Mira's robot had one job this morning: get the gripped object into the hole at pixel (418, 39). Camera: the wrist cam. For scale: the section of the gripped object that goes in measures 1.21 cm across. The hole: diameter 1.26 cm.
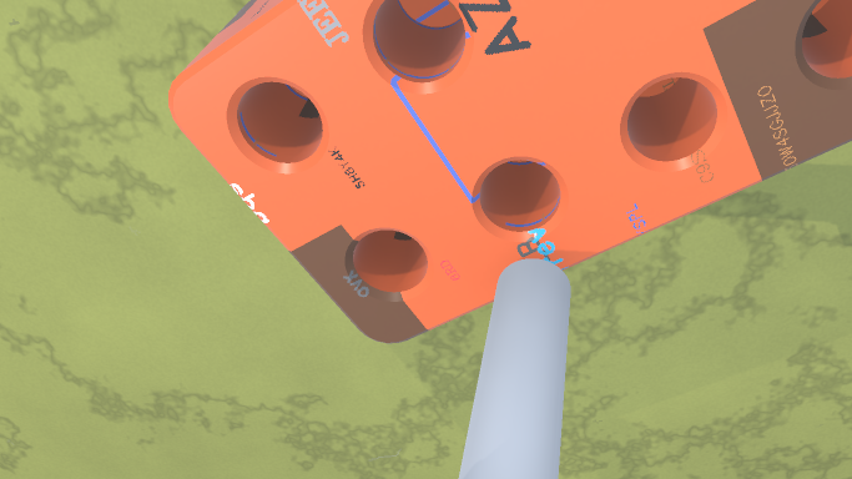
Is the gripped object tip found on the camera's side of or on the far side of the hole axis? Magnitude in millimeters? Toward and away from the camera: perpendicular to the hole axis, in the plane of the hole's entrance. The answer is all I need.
far side, 37.6 mm
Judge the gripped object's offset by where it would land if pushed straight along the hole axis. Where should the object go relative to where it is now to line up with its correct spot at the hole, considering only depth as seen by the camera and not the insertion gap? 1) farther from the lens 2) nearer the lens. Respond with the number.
2
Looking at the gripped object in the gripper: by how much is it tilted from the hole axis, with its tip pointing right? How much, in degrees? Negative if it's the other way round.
+5
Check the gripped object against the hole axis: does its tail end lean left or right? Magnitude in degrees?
left, 5°
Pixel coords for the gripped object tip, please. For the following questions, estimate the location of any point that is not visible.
(533, 289)
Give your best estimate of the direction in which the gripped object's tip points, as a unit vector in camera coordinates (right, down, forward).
[0.14, -0.64, 0.76]
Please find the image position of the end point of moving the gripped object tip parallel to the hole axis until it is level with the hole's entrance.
(533, 279)
